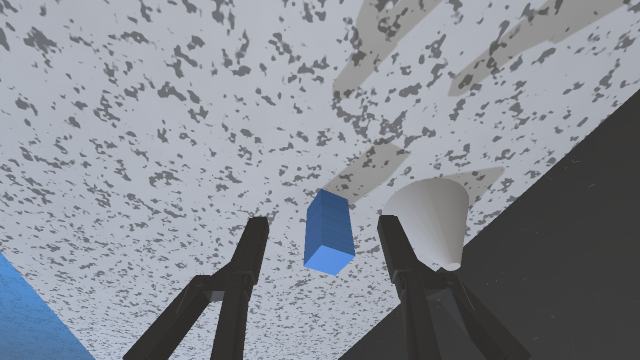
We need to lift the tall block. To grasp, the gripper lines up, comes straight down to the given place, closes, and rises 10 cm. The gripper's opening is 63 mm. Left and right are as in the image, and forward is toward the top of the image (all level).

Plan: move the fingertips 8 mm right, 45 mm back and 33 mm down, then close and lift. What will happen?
It's held firmly, and lifts cleanly.

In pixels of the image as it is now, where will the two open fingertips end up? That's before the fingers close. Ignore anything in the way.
(293, 231) and (371, 230)

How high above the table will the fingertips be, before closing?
34 mm

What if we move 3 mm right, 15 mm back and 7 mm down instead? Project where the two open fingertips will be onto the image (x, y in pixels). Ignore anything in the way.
(277, 231) and (375, 230)

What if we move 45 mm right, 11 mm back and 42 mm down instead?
(340, 191) and (423, 190)

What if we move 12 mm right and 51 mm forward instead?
(279, 144) and (422, 141)

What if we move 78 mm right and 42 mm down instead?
(385, 179) and (473, 178)
